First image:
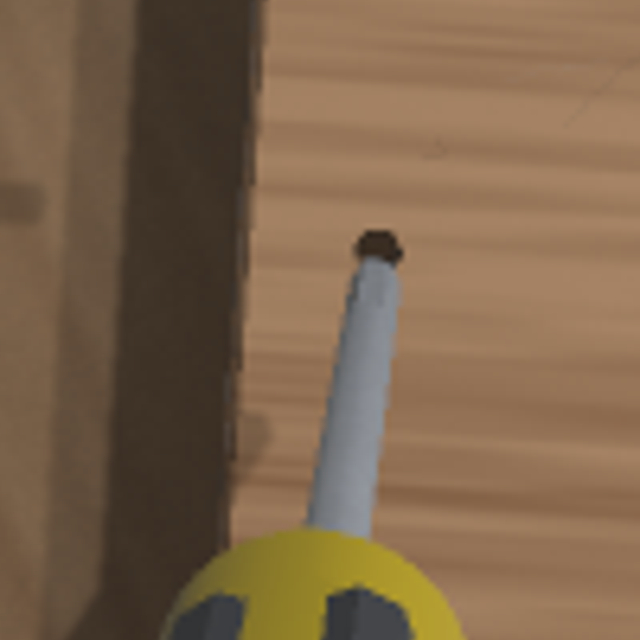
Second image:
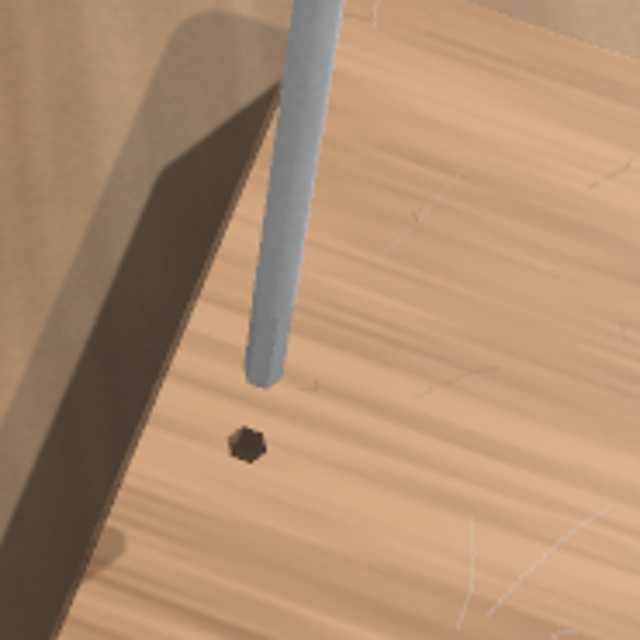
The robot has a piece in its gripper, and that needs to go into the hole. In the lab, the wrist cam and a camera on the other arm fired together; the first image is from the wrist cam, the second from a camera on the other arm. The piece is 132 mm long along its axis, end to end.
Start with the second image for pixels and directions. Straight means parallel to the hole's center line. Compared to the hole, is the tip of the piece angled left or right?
Right.

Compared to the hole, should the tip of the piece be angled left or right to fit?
Left.

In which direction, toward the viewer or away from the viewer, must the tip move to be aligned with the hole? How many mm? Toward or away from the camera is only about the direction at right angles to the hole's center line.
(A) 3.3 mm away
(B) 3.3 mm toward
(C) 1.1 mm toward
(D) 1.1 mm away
C

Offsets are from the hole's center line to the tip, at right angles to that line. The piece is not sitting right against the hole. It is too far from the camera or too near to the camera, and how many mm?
Too far from the camera, by 1.1 mm.

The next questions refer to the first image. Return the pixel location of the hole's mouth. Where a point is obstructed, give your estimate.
(377, 253)

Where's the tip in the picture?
(375, 281)

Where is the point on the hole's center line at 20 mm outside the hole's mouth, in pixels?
(389, 356)

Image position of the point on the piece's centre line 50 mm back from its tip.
(327, 591)

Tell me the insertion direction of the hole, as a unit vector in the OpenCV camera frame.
[0.00, -0.16, 0.99]

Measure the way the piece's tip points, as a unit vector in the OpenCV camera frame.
[0.08, -0.13, 0.99]

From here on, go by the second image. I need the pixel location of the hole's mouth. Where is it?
(246, 444)

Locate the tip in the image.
(262, 374)

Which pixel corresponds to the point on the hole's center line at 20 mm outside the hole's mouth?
(286, 314)

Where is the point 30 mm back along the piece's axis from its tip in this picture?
(299, 128)

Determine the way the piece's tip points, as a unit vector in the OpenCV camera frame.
[0.03, 0.38, 0.92]

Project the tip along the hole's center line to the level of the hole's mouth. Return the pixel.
(245, 431)

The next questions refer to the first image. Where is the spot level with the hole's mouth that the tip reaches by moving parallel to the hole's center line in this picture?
(370, 236)
